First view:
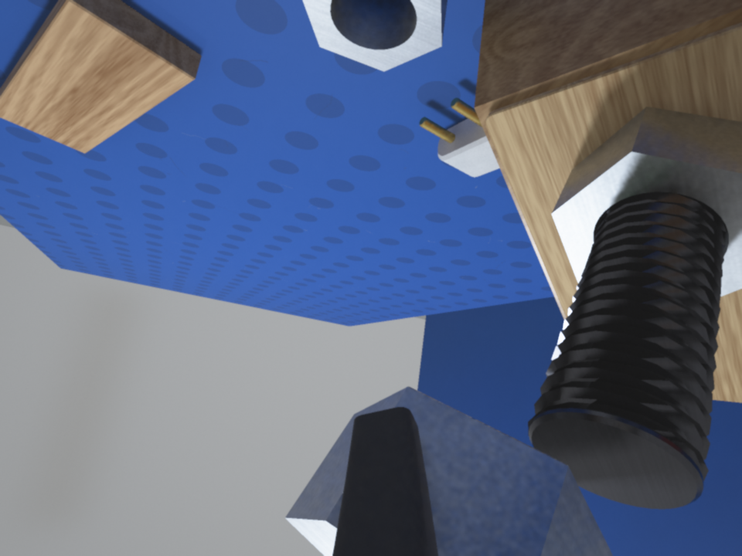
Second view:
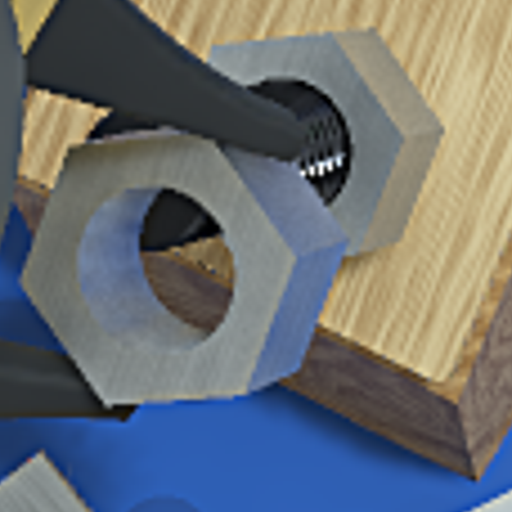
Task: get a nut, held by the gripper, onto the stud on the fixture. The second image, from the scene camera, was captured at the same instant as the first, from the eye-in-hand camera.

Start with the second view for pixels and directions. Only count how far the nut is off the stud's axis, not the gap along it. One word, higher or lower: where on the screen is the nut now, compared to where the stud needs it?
lower
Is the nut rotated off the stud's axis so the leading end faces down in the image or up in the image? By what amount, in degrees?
up, 2 degrees
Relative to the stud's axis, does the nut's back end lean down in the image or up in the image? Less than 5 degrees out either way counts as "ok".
ok
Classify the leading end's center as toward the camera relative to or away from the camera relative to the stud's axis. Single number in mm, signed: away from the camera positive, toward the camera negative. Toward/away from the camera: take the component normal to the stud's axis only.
-13.1
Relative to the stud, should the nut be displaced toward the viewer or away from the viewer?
Away from the viewer
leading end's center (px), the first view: (468, 475)
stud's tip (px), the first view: (606, 465)
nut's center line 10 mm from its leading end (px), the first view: (442, 534)
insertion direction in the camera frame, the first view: [0.50, -0.66, 0.57]
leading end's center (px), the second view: (214, 251)
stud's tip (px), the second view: (142, 177)
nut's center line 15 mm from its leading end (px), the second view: (171, 265)
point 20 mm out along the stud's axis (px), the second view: (82, 189)
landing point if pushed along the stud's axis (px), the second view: (238, 244)
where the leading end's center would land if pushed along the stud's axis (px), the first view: (487, 431)
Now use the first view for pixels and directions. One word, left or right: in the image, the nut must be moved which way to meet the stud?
right
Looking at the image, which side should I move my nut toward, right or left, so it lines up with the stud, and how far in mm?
Right, 17.9 mm
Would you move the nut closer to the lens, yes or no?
Yes
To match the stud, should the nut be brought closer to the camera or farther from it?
Closer
